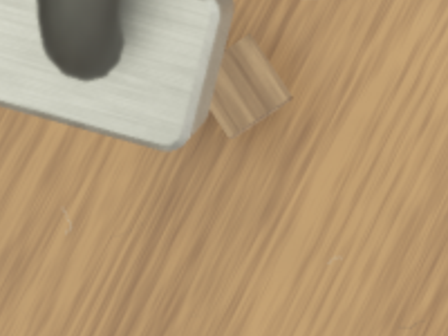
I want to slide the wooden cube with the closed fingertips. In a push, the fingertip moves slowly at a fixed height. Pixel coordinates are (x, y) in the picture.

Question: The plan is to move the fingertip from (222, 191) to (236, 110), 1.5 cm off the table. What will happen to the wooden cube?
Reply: It slides along with almost no turn.
